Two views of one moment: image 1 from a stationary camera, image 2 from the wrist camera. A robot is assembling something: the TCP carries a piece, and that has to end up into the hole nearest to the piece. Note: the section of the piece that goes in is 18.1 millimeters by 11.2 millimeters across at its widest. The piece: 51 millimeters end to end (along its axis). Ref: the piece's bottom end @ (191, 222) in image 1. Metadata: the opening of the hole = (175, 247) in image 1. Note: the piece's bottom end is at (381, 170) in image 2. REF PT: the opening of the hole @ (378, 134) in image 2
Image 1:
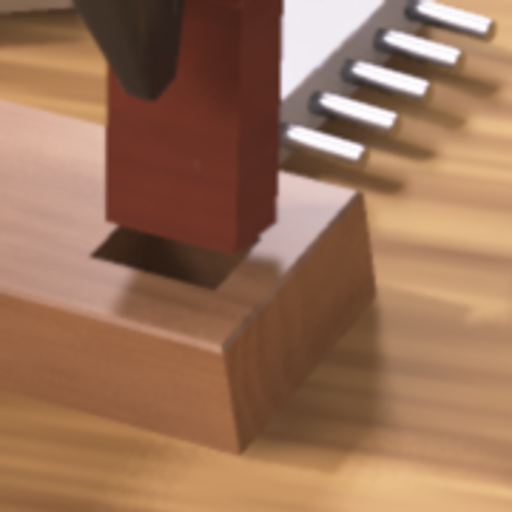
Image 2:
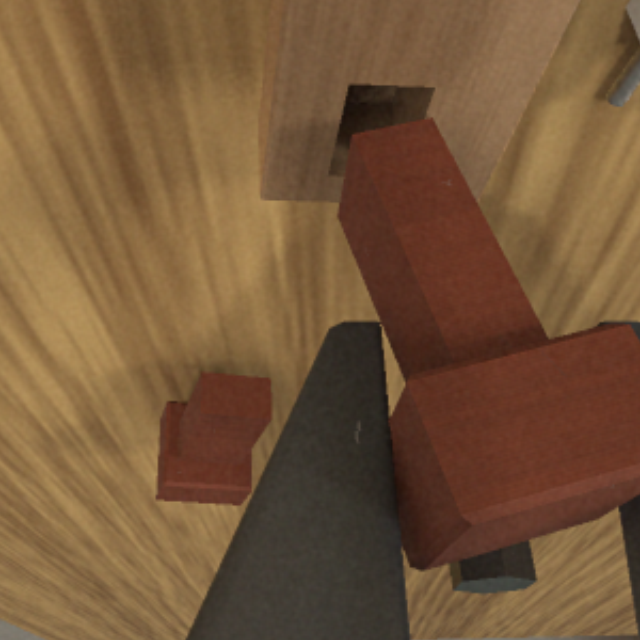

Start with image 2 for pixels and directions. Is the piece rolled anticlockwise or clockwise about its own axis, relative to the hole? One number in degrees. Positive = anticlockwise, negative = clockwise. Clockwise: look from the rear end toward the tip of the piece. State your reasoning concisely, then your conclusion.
Across its tip, its midline runs from (344, 178) to (418, 161)
Matched to the hole, that would run from (344, 176) to (418, 163)
So it's rolled about 3° anticlockwise
=> +3
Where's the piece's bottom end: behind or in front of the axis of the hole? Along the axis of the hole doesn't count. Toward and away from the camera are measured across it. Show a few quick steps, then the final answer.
Image 2: tip at (381, 170), hole at (378, 134)
Image 1: tip at (191, 222), hole at (175, 247)
Let g be the gap along the axis, d the offset away from image 2's camera, and s the offset to the right in image 2
s ≈ -0.1 mm
In image 2 it looks 4.9 mm out along the axis: 0.74 g + 0.68 d = 4.9
In image 1 it looks 2.8 mm out along the axis: 0.81 g - 0.2 d + 0.56 s = 2.8
Solving: g = 4.2 mm, d = 2.7 mm
=> behind
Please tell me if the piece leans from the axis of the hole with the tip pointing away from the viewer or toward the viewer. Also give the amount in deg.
5° toward
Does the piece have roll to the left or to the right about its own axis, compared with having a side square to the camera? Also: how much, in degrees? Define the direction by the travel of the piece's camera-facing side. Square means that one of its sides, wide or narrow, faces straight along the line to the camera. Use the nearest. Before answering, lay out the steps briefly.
Across its tip, its midline runs from (344, 178) to (418, 161)
Square to the camera, that would run from (345, 187) to (418, 152)
So it's rolled about 23° to the right
=> 23° right
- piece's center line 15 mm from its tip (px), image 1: (193, 109)
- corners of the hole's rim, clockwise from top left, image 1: (136, 205), (262, 238), (215, 291), (88, 256)
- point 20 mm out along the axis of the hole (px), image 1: (153, 116)
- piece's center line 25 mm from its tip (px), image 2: (451, 321)
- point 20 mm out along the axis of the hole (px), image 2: (393, 251)
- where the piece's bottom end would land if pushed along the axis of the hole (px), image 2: (378, 147)
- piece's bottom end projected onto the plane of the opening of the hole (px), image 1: (195, 249)
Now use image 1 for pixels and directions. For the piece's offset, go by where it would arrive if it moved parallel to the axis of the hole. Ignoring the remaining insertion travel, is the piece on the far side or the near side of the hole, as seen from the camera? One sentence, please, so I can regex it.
It is on the near side.
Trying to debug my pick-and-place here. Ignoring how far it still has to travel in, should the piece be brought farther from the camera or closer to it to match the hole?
Farther
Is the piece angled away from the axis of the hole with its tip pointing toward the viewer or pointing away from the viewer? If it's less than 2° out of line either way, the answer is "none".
toward
